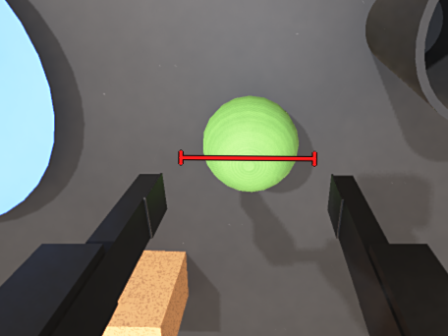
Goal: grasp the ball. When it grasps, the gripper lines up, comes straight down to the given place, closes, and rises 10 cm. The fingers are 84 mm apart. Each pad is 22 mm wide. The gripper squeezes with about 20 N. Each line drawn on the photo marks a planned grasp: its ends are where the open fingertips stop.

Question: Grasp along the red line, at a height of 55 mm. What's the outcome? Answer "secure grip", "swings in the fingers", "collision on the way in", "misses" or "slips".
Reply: slips
